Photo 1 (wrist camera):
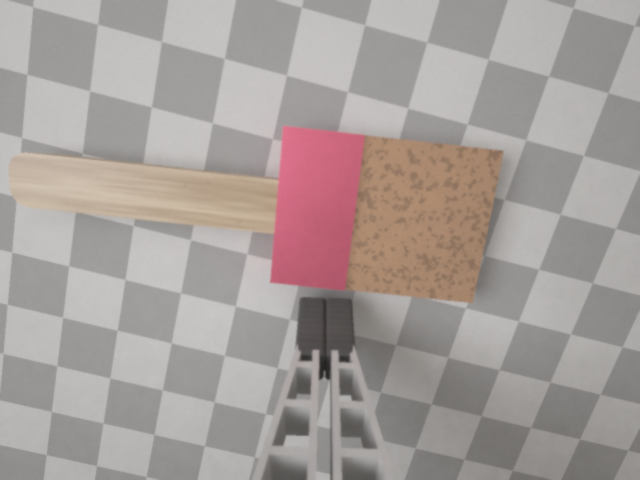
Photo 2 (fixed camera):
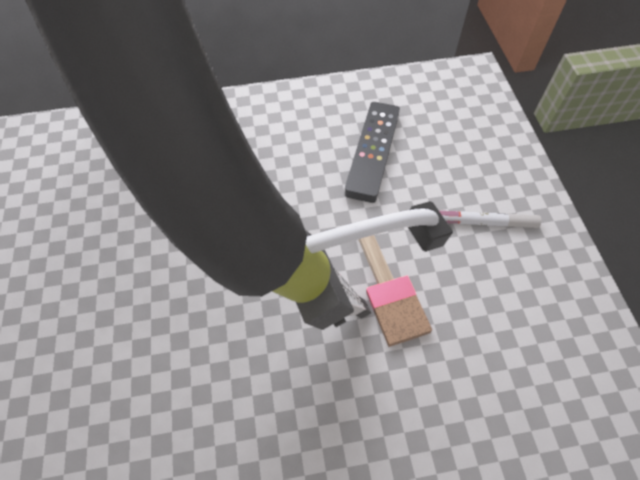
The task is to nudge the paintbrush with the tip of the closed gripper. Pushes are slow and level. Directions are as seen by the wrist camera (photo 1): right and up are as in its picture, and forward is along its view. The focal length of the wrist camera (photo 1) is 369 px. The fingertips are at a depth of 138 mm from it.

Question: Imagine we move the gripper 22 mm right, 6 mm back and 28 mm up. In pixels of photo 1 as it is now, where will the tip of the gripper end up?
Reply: (387, 234)

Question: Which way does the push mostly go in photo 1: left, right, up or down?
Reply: up

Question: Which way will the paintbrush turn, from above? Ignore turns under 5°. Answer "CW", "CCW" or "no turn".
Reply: CCW
